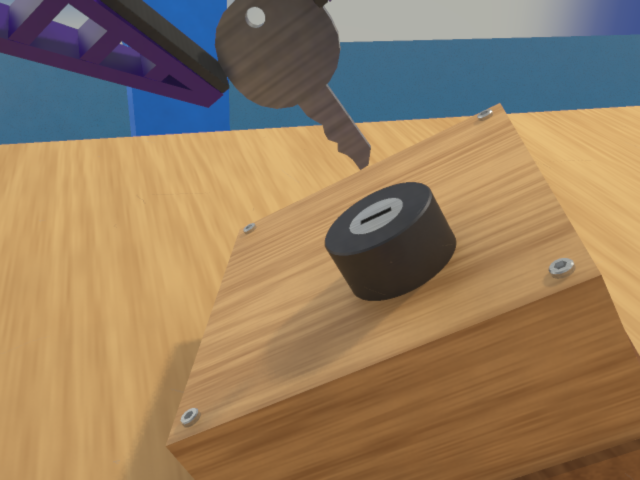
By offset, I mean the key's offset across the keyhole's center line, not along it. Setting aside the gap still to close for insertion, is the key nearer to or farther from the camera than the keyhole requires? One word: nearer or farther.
farther
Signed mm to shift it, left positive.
3.2 mm
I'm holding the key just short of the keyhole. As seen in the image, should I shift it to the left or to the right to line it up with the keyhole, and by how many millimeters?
To the left, 3.2 mm
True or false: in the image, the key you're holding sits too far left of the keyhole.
False
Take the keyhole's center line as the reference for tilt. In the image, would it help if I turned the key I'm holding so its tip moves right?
No
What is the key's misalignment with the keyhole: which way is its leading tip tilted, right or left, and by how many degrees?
Right, 6 degrees
